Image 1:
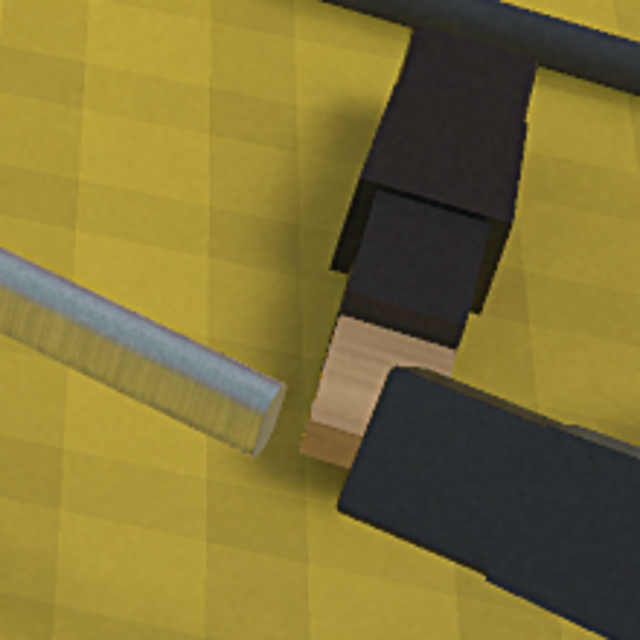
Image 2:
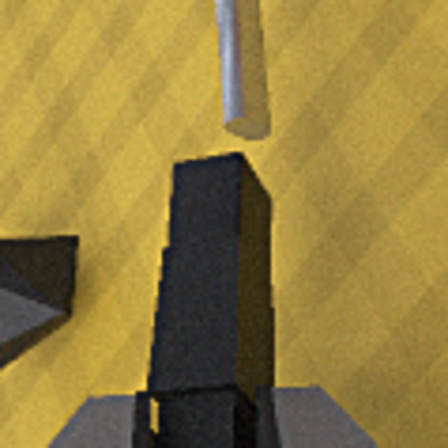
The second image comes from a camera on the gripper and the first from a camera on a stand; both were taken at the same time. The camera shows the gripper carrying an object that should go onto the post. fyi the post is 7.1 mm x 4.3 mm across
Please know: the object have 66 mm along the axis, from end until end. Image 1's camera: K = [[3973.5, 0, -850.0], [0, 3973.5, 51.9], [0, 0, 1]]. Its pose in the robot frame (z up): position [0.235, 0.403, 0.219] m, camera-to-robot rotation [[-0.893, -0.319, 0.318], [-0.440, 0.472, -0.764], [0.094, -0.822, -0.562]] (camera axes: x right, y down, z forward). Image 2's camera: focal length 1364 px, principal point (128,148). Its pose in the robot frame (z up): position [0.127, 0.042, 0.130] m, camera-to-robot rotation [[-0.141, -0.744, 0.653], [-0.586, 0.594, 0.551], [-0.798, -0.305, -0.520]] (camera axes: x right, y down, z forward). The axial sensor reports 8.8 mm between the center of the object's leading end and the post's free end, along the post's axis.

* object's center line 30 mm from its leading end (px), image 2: (213,397)
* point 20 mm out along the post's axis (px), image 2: (259,263)

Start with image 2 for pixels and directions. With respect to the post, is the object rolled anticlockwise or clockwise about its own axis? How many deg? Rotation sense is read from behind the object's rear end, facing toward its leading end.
clockwise, 29 degrees
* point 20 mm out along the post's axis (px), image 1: (503,535)
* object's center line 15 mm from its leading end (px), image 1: (561,514)
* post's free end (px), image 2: (248,129)
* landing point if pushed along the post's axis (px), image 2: (219,123)

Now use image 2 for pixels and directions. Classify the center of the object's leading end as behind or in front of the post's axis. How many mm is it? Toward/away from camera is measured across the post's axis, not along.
in front, 2.0 mm

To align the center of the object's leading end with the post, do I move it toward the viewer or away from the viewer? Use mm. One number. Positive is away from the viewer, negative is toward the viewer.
2.0
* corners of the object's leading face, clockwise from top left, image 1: (390,364), (424,366), (368,509), (332,511)

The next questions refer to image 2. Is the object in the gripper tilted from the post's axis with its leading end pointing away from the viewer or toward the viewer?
away
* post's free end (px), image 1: (269,421)
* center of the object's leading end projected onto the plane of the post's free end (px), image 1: (276,388)
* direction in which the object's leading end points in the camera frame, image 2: [0.08, -0.83, 0.55]
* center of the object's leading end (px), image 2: (223,180)
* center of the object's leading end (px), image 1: (379,438)

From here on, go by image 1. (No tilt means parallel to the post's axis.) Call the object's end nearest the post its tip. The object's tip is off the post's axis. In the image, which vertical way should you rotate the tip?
Up

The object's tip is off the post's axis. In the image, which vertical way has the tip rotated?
Down
